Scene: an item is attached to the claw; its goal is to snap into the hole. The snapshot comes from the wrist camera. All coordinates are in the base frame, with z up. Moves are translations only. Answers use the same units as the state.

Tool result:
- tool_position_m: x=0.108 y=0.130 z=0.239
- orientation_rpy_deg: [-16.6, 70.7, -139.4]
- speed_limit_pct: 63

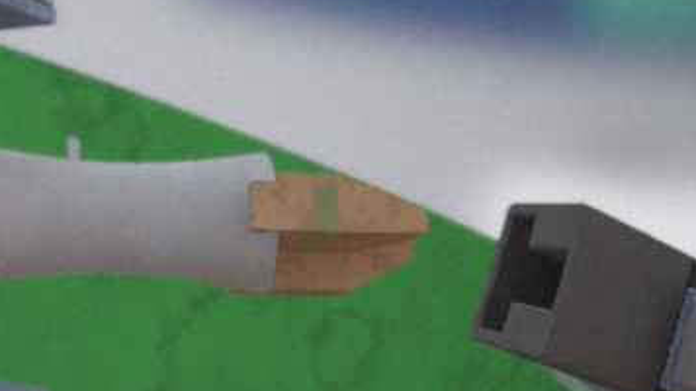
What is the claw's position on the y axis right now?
0.130

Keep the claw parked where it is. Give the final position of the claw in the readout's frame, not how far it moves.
x=0.108 y=0.130 z=0.239
